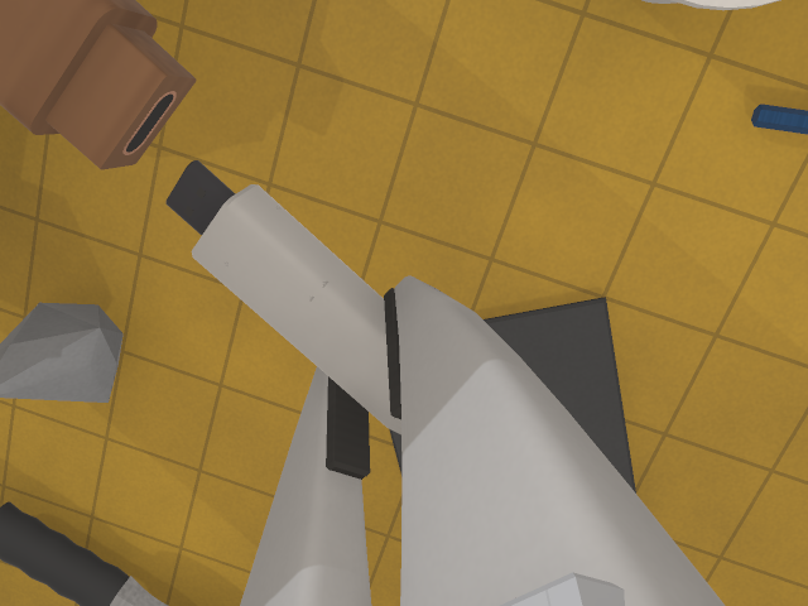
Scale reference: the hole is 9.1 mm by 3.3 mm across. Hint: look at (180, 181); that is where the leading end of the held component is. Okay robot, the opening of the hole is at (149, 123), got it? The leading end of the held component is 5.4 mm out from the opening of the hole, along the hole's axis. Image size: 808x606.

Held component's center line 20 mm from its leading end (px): (296, 284)
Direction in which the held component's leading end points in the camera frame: [-0.73, -0.67, -0.12]
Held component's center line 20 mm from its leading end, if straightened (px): (296, 284)
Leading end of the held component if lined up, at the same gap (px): (184, 154)
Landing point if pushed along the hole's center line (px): (148, 152)
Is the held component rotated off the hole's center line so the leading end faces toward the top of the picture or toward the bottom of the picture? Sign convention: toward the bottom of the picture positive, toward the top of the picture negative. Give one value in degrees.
0
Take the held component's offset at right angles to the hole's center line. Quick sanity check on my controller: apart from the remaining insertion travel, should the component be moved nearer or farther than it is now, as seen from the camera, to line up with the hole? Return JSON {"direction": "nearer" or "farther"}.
{"direction": "nearer"}
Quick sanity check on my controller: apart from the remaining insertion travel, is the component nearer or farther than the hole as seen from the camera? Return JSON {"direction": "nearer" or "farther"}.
{"direction": "farther"}
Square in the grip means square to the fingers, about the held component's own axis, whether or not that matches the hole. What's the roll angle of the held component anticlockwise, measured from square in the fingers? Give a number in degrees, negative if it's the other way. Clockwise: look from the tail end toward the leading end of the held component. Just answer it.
0
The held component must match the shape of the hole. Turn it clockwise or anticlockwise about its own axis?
Clockwise
